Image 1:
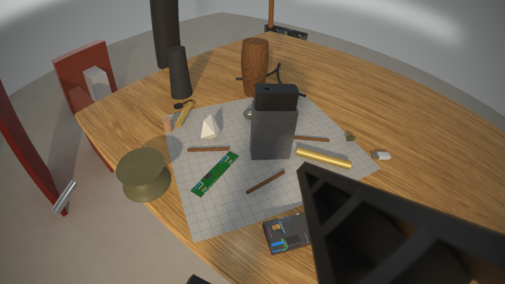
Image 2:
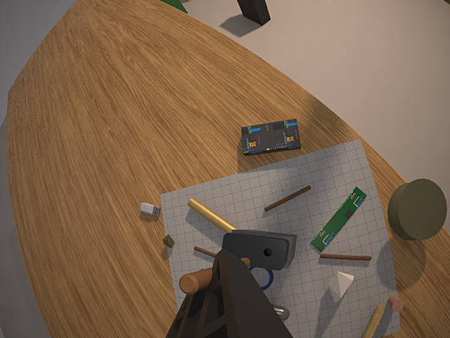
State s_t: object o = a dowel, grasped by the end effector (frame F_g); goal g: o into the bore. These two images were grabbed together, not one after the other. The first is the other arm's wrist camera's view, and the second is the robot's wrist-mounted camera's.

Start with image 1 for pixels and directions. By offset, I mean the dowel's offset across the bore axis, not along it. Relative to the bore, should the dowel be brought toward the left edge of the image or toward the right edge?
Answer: It should be brought toward the right edge.
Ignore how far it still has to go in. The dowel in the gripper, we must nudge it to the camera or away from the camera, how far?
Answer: Away from the camera, 2.9 mm.
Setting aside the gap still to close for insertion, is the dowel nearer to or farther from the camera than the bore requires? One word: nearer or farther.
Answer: nearer
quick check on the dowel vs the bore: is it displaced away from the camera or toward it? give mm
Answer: toward the camera, 2.9 mm
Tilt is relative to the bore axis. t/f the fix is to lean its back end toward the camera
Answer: false
